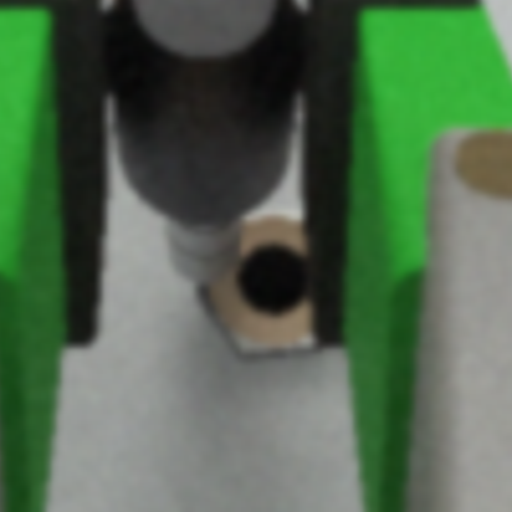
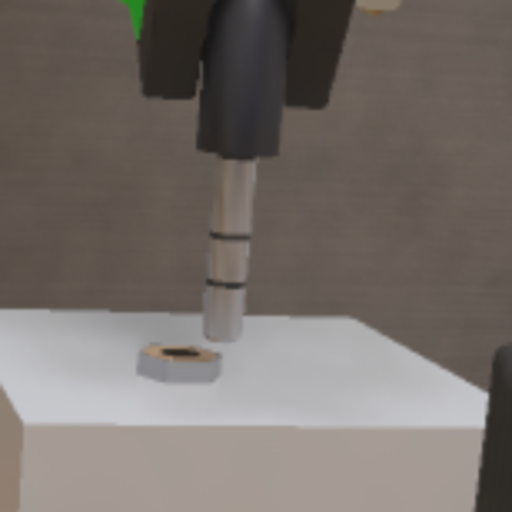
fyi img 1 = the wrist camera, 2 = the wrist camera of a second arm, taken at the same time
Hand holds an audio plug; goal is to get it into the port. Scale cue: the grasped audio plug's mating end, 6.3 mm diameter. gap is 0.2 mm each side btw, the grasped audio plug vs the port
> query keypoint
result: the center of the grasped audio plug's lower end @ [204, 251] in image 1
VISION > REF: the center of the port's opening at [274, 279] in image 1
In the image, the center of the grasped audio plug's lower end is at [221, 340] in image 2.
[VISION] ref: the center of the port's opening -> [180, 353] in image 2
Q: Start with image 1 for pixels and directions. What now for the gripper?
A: Move the audio plug 6.3 mm right and 1.2 mm towards the camera. Then push it straight in.
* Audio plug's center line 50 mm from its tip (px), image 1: [204, 33]
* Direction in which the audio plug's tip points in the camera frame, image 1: [0.00, 0.45, 0.89]
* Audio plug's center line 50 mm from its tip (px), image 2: [248, 21]
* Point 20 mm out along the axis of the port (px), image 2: [190, 230]
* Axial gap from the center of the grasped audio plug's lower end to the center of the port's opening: 2.8 mm
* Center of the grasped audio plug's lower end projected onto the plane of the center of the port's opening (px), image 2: [219, 357]
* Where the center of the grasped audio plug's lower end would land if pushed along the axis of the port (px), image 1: [204, 260]
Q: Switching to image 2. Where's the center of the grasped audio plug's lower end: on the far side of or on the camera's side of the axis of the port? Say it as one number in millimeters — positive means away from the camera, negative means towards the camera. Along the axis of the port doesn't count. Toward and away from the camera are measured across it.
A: -0.6
